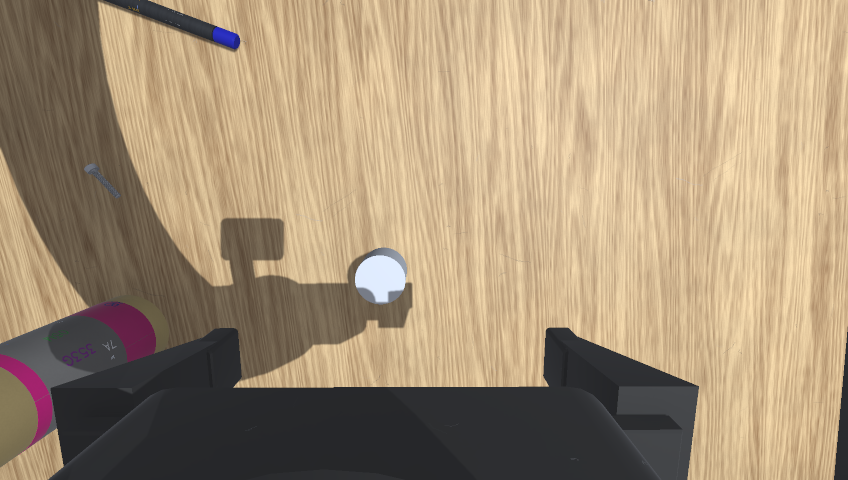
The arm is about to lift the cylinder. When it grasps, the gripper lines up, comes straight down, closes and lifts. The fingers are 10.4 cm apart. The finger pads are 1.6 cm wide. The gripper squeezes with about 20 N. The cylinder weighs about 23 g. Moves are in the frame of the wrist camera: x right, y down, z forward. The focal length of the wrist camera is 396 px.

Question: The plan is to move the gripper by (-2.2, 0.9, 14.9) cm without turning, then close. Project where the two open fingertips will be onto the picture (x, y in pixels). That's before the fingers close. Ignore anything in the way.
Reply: (306, 306) and (451, 306)

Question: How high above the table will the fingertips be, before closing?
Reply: 1.3 cm

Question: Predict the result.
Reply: A finger catches its edge, and pushes it aside.

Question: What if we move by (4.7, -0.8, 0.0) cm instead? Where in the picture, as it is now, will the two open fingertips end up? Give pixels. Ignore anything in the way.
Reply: (378, 331) and (680, 330)

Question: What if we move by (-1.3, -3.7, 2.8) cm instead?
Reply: (239, 243) and (491, 243)

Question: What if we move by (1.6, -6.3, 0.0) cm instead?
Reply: (288, 169) and (591, 169)

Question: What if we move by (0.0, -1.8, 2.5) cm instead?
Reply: (267, 292) and (524, 292)
